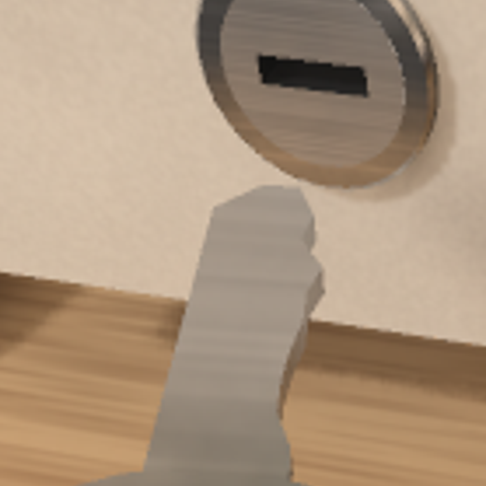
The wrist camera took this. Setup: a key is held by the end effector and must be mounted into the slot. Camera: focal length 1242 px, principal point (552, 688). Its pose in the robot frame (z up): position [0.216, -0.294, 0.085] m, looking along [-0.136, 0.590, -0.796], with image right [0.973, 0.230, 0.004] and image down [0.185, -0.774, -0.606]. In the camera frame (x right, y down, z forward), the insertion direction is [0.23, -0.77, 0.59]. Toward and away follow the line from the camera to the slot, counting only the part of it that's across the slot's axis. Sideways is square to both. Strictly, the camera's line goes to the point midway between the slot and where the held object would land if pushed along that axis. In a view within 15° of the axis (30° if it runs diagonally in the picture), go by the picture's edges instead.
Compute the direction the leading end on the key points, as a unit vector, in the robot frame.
[-0.23, 0.97, 0.03]

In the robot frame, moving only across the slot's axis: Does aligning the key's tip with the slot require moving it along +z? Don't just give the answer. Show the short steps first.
Move right ≈ -2.9 mm, along [0.78, 0.00, -0.62]
Move to the far side ≈ 0.0 mm, along [-0.62, 0.00, -0.78]
z: -2.9 × -0.62 + 0.0 × -0.78 = 1.8 mm
Answer: yes

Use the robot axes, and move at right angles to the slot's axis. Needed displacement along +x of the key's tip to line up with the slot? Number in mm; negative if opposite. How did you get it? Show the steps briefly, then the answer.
Move right ≈ -2.9 mm, along [0.78, 0.00, -0.62]
Move to the far side ≈ 0.0 mm, along [-0.62, 0.00, -0.78]
x: -2.9 × 0.78 + 0.0 × -0.62 = -2.3 mm
Answer: -2.3

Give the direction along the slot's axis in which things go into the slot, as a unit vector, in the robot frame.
[0.00, 1.00, 0.00]

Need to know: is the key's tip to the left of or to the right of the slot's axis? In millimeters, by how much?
right, 2.9 mm

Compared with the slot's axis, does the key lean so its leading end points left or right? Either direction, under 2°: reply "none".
left

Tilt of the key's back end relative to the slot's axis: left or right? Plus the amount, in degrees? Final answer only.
right, 12°
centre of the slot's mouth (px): (312, 75)
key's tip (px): (282, 199)
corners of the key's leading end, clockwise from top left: (263, 184), (299, 187), (301, 213), (265, 210)
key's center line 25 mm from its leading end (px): (227, 456)
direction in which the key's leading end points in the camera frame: [0.00, -0.81, 0.58]

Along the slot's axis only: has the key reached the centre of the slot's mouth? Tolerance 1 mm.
no
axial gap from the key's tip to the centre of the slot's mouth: 13.2 mm
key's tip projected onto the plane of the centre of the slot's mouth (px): (345, 104)
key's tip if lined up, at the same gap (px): (246, 169)
